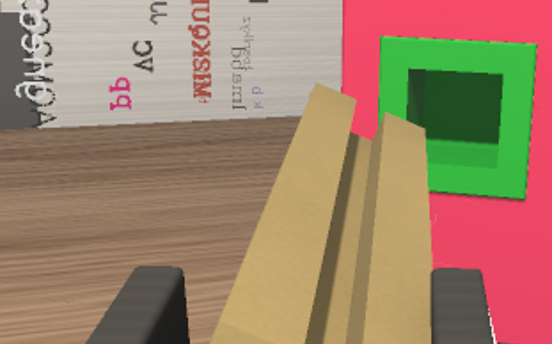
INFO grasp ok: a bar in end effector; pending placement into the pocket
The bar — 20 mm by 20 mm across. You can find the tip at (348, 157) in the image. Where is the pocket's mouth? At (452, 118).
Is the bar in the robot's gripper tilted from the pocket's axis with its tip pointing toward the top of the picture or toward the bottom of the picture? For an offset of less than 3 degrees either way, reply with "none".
up

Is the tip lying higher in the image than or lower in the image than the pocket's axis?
higher

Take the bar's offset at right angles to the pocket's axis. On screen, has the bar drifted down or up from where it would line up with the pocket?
Up

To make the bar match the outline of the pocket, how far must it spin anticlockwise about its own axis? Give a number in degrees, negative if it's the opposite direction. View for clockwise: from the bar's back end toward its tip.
22

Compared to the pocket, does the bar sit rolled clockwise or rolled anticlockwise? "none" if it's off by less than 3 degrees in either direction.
clockwise

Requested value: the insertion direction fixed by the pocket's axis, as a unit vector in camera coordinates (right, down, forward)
[0.25, -0.28, 0.93]

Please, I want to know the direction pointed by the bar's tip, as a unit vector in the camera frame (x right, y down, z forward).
[0.04, -0.37, 0.93]

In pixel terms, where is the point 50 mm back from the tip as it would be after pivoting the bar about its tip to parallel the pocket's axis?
(242, 239)

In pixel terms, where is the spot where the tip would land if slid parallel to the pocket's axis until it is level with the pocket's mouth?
(407, 111)
